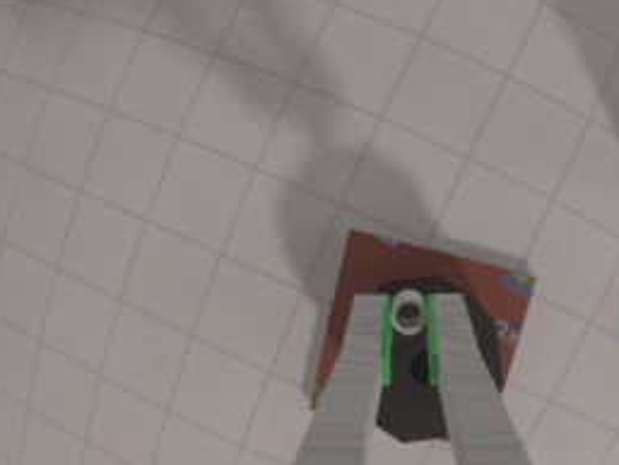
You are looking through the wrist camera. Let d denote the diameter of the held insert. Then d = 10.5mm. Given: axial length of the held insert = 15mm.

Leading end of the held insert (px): (408, 306)
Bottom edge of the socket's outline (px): (428, 385)
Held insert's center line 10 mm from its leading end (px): (408, 312)
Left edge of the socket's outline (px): (409, 367)
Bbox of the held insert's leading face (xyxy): [391, 290, 425, 323]
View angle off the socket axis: 16°
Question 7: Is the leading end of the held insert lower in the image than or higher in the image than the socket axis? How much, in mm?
Higher, 20.9 mm
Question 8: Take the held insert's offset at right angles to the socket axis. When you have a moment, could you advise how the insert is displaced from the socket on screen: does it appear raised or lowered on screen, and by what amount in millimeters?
Raised, 20.9 mm
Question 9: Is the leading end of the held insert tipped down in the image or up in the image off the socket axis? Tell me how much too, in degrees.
0°
